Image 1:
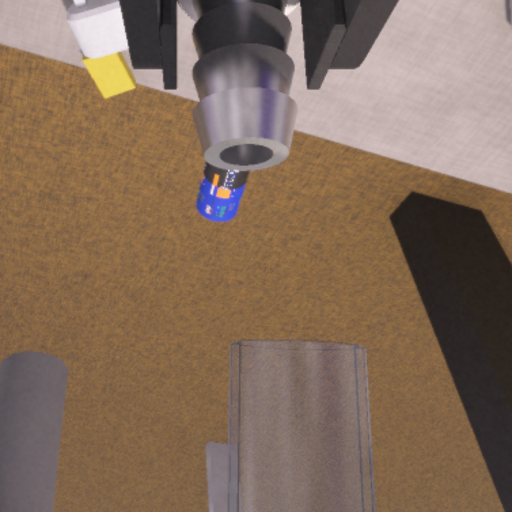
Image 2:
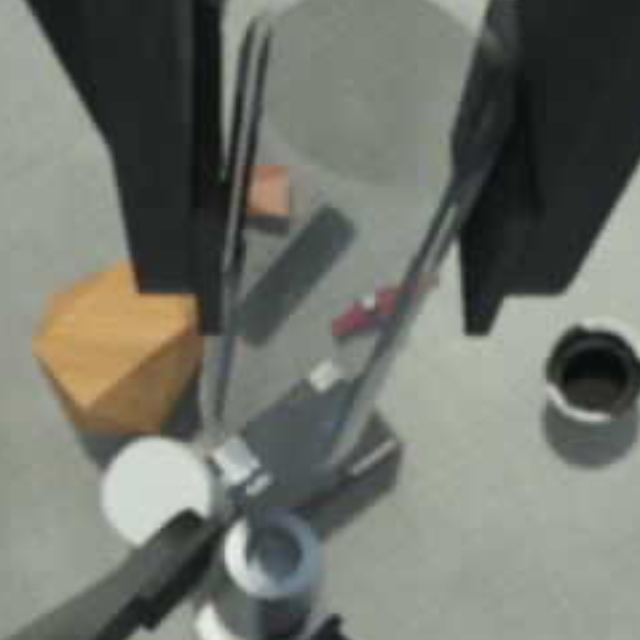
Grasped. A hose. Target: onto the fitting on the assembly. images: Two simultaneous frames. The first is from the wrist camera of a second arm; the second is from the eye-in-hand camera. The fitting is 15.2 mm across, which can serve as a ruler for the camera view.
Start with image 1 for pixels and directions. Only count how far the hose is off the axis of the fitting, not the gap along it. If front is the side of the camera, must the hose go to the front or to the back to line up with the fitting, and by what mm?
To the front, 7.9 mm.

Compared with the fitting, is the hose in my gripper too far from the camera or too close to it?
It's too far from the camera.

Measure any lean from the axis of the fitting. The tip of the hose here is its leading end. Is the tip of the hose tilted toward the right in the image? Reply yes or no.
yes

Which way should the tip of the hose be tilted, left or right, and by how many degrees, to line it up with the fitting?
Left, 3 degrees

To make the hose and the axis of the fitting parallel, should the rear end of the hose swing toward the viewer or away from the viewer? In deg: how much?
0 deg

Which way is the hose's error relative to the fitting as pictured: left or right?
Right

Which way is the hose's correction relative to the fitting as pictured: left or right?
Left
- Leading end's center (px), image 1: [296, 345]
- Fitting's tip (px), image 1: [246, 155]
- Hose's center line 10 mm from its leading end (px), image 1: [297, 424]
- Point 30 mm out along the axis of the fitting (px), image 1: [255, 380]
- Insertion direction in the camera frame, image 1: [0.00, -0.94, 0.35]
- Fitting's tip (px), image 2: [272, 553]
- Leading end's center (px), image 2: [283, 402]
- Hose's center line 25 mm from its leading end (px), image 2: [315, 289]
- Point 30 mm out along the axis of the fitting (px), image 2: [291, 468]
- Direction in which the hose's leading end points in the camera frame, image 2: [-0.10, 0.29, 0.95]
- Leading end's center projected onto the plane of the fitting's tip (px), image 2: [268, 482]
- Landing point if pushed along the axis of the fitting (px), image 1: [285, 173]

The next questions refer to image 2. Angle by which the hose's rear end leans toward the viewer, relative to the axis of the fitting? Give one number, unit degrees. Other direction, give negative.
1

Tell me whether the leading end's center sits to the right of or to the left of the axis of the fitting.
Left

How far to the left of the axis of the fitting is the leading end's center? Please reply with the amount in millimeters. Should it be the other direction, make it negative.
2.2
